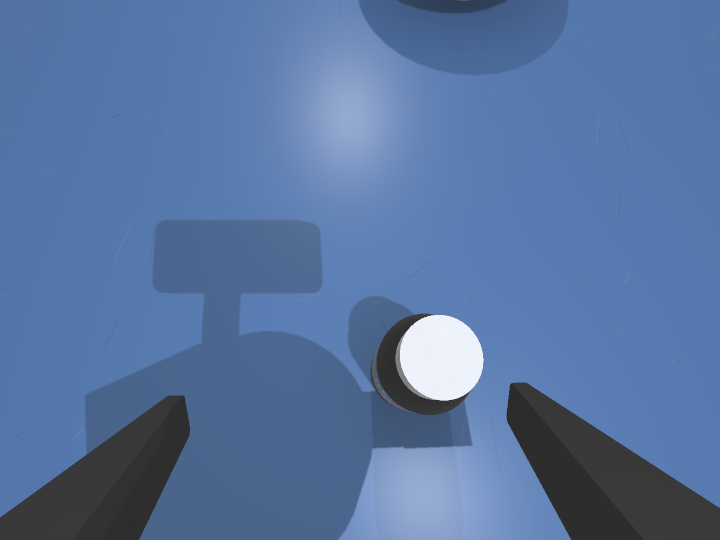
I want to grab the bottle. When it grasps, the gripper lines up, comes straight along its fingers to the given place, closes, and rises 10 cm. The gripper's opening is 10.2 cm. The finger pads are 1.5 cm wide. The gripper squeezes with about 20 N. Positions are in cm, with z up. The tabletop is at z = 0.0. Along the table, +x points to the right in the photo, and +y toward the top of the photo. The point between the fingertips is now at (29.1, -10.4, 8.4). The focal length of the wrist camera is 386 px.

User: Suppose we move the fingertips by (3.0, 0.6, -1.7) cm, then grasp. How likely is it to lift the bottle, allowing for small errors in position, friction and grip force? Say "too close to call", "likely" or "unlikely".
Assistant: too close to call

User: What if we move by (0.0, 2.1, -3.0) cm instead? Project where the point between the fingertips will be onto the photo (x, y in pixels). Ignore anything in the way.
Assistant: (350, 349)

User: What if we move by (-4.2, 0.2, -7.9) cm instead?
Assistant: (267, 398)

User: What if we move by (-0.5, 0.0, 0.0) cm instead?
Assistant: (333, 406)

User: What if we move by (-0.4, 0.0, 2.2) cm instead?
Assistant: (336, 409)

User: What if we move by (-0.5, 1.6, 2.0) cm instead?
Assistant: (332, 347)

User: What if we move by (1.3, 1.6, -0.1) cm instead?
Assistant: (388, 354)

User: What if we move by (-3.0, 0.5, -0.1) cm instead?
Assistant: (256, 389)
